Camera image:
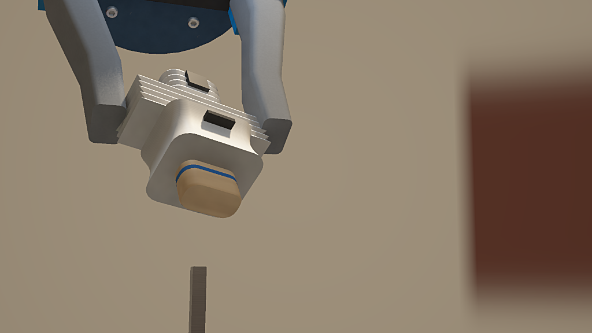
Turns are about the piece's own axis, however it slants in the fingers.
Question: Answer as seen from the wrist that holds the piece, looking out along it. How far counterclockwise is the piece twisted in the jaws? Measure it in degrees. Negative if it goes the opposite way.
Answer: 16
